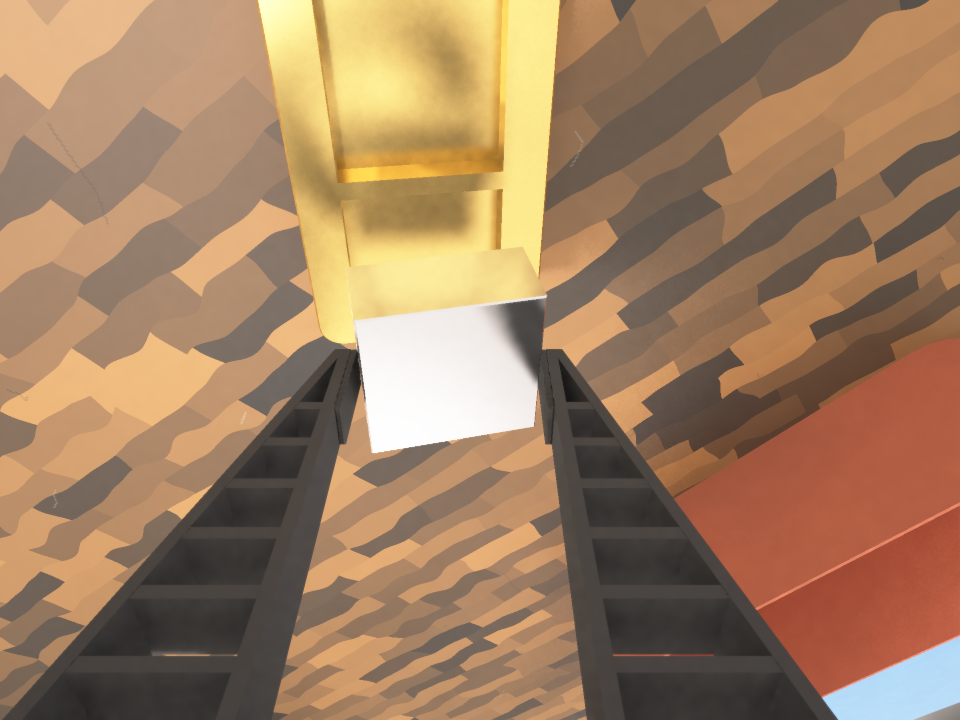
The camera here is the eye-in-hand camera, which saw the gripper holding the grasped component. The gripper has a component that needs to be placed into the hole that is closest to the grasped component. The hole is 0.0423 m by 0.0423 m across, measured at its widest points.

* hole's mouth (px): (426, 262)
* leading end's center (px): (438, 325)
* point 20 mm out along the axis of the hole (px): (434, 306)
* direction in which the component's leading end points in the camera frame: [-0.23, -0.65, 0.72]
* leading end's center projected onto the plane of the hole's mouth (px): (426, 261)
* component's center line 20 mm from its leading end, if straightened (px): (448, 380)
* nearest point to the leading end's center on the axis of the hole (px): (438, 327)
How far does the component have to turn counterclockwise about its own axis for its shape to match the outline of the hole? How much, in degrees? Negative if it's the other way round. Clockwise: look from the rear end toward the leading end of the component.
0
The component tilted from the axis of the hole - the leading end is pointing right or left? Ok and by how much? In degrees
left, 4 deg
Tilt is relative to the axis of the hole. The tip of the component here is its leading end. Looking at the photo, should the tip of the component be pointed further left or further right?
It should be pointed further right.
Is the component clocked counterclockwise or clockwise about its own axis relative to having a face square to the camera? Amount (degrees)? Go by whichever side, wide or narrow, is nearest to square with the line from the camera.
clockwise, 11 deg
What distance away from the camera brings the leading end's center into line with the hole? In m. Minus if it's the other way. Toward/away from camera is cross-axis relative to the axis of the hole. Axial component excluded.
0.0005
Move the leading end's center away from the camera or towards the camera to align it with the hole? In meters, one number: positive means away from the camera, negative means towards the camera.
0.0005
